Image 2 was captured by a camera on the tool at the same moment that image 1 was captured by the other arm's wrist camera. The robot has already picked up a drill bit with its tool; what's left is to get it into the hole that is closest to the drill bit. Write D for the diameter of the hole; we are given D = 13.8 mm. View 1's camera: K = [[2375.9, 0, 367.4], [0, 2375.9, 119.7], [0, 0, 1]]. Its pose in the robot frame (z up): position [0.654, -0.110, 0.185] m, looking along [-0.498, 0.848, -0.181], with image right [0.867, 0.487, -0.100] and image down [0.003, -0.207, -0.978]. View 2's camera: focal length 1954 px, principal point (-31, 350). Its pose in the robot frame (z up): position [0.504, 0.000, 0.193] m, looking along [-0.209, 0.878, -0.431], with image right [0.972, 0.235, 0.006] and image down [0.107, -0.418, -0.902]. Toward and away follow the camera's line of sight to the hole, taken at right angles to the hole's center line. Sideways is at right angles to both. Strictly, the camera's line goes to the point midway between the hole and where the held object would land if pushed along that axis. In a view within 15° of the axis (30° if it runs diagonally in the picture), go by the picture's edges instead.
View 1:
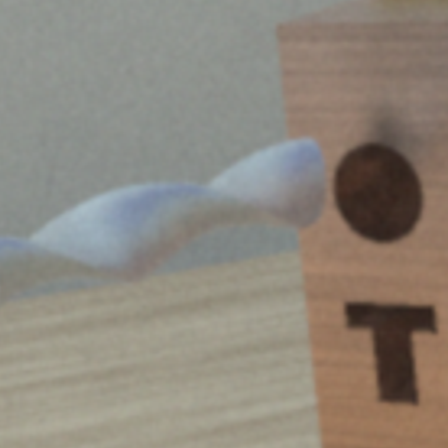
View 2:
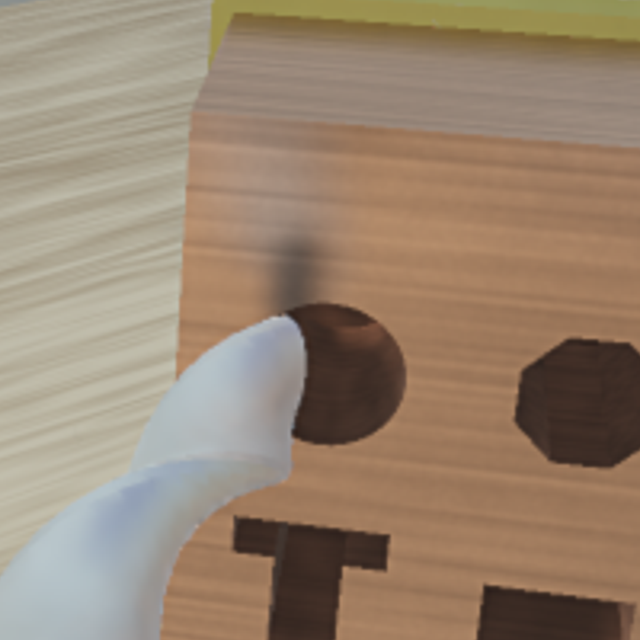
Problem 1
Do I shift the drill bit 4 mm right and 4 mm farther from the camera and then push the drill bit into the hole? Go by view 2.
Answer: No. Swing the drill bit's rear end 13 degrees right, pivoting on its leading end. Then make that move, and slide it straight in.
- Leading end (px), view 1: (311, 180)
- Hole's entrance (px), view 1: (377, 193)
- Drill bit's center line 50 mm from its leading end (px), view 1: (12, 270)
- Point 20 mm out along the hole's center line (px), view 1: (300, 230)
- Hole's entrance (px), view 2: (325, 375)
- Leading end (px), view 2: (273, 378)
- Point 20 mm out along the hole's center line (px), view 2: (306, 485)
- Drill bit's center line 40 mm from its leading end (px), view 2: (81, 612)
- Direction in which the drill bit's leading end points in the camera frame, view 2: [0.44, -0.37, 0.82]
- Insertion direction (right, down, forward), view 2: [0.23, -0.42, 0.88]
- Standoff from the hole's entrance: 10 mm
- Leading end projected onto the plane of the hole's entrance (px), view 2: (285, 328)
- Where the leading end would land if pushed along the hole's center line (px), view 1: (349, 163)

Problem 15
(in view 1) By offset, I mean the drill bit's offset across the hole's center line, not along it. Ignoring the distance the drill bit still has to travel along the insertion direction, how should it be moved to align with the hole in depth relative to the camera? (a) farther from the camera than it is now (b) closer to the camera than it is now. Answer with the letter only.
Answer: b

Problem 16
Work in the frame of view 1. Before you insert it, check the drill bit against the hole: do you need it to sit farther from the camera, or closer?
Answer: Closer
